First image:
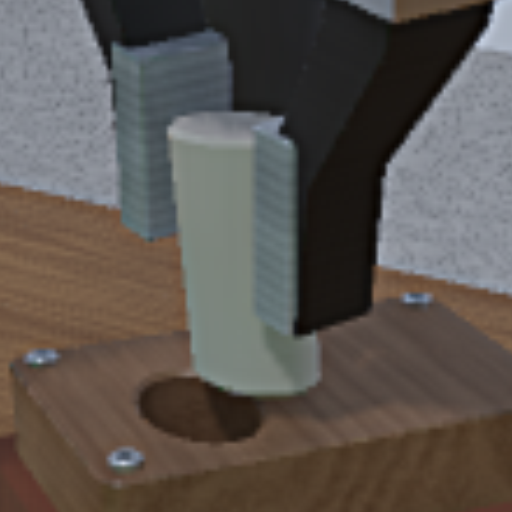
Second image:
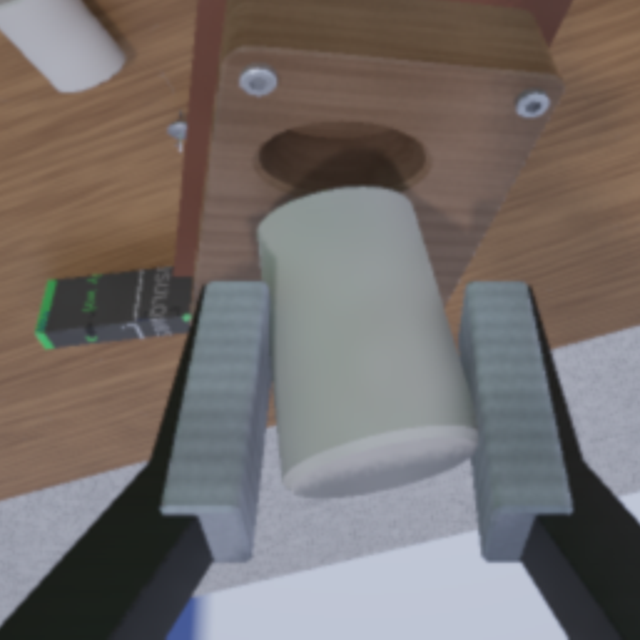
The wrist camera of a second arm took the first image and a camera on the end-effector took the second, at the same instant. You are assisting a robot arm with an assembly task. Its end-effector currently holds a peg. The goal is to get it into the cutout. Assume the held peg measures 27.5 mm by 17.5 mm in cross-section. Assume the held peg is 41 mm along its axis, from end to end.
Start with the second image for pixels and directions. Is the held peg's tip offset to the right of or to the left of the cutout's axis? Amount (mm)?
left, 2.4 mm

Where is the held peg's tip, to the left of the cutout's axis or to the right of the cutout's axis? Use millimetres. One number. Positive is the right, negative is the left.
-2.4

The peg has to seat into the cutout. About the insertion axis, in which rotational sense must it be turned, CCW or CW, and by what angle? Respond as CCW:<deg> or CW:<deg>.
CW:12

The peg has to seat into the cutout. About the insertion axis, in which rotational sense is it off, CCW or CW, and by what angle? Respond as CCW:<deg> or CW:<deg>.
CCW:12

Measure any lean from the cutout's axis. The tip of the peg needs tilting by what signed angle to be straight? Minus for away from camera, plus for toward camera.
+2°

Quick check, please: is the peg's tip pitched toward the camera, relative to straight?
No

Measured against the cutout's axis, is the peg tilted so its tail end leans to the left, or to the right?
right

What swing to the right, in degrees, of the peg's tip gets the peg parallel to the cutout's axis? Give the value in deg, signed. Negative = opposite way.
5

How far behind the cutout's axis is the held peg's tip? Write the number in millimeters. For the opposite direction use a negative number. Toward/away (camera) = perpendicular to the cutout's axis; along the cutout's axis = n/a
10.0

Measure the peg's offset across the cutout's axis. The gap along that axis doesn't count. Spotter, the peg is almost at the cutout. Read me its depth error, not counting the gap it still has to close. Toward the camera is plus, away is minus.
-10.0 mm
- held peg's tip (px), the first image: [256, 375]
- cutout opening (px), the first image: [199, 404]
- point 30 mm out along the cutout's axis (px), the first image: [194, 228]
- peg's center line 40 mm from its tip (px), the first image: [234, 132]
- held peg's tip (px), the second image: [335, 216]
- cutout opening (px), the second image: [344, 163]
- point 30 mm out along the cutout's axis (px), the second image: [362, 332]
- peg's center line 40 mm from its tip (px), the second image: [384, 458]
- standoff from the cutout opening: 3.4 mm
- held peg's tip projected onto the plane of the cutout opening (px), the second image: [334, 200]
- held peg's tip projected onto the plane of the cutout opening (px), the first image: [256, 394]
